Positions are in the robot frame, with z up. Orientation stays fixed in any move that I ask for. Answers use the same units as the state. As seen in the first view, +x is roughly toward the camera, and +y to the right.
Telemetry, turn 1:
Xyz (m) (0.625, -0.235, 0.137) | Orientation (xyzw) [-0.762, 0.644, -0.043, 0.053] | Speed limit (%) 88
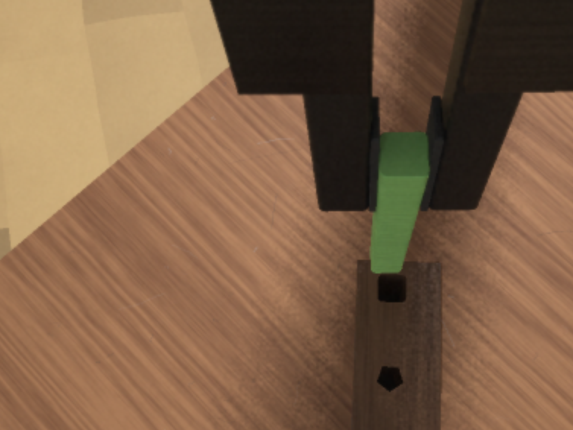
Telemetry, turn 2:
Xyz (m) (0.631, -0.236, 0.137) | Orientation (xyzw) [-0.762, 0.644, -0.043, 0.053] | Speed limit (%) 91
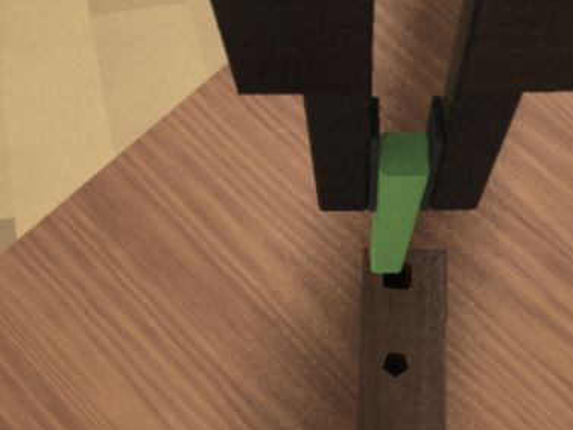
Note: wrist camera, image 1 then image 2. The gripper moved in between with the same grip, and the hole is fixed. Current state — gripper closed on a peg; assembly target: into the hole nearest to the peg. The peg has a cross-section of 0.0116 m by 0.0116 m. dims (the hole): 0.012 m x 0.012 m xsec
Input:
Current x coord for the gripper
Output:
0.631

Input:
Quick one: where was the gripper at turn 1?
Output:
(0.625, -0.235, 0.137)

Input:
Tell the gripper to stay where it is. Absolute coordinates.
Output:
(0.631, -0.236, 0.137)

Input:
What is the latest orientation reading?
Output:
[-0.762, 0.644, -0.043, 0.053]
